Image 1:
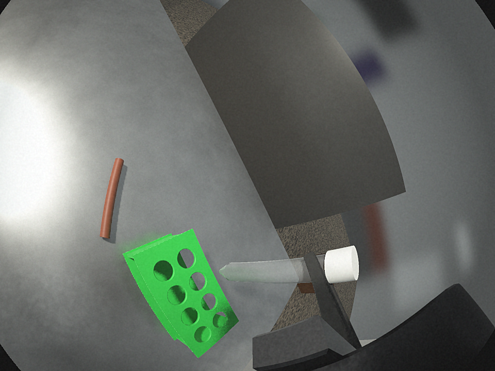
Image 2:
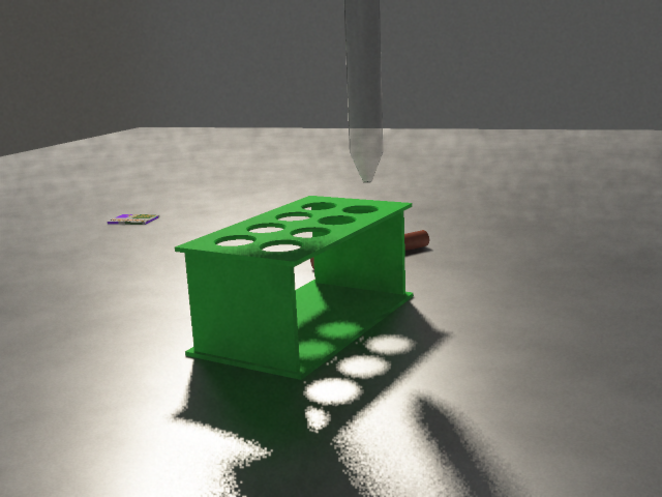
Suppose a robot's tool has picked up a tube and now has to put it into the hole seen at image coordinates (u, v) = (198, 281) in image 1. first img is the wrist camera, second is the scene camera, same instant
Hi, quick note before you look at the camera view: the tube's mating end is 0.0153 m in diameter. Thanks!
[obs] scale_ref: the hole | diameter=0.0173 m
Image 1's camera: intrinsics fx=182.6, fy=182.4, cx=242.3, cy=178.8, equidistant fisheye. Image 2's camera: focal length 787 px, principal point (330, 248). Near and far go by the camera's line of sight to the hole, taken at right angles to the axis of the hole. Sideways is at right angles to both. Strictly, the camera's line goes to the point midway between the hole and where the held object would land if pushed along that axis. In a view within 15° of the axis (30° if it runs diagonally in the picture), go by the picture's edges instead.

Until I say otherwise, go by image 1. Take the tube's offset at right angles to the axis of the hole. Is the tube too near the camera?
No
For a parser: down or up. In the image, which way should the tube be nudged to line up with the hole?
down
